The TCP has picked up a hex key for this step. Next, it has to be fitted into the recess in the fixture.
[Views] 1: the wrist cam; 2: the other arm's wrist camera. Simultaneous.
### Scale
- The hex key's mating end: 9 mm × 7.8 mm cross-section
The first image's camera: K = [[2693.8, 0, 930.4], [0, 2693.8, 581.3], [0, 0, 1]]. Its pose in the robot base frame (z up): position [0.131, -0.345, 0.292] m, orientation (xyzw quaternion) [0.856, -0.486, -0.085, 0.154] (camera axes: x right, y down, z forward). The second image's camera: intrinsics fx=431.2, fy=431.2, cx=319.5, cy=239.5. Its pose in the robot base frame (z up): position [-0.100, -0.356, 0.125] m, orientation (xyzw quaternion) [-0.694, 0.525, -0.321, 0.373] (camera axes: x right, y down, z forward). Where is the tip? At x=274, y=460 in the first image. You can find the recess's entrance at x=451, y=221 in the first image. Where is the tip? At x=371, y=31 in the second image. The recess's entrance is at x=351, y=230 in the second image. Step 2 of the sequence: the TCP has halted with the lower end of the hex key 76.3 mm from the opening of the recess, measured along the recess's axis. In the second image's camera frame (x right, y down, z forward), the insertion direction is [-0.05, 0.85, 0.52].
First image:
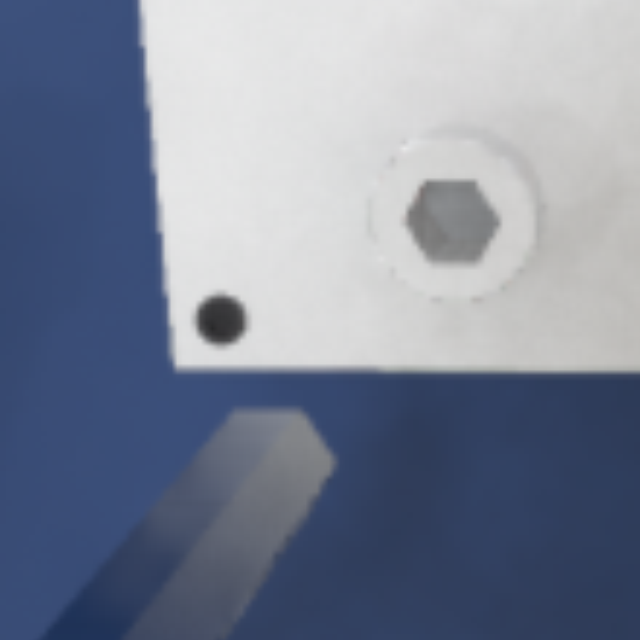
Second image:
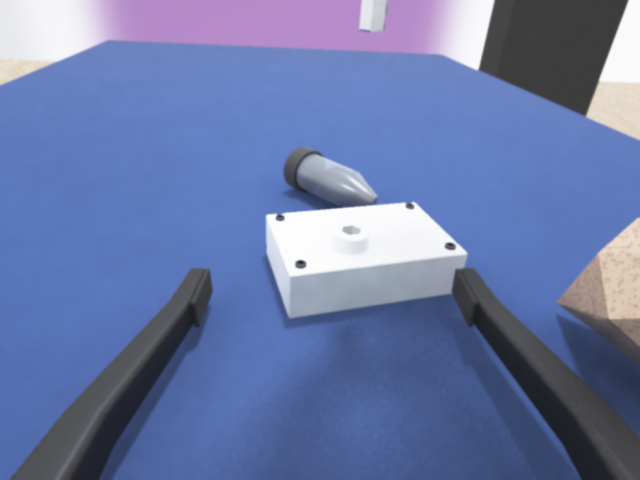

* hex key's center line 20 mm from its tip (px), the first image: x=201, y=555
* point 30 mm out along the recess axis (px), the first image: x=395, y=298
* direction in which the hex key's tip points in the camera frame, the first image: [0.00, -0.34, 0.94]
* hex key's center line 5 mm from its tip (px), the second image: x=373, y=14
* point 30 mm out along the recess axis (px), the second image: x=358, y=163
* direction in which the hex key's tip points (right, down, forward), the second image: [-0.05, 0.86, 0.51]
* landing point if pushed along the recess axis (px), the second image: x=350, y=229
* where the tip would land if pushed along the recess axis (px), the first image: x=451, y=219
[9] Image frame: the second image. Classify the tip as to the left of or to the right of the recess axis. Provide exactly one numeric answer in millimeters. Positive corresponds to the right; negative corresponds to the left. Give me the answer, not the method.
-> -0.1
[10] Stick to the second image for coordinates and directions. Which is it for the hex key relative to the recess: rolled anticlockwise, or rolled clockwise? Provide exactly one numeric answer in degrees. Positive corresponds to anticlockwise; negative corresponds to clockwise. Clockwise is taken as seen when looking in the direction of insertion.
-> 0
